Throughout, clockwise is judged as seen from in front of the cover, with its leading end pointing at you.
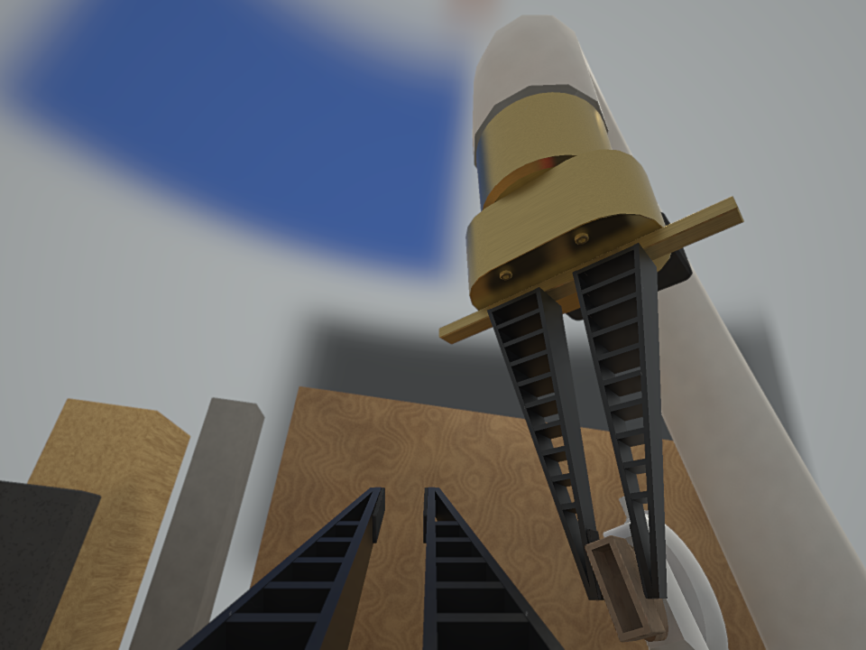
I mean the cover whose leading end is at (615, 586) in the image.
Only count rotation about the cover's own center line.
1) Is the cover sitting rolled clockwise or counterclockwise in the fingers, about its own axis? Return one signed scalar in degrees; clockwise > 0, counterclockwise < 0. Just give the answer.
-13.3
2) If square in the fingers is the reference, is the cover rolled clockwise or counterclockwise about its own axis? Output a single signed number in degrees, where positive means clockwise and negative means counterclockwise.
-13.3
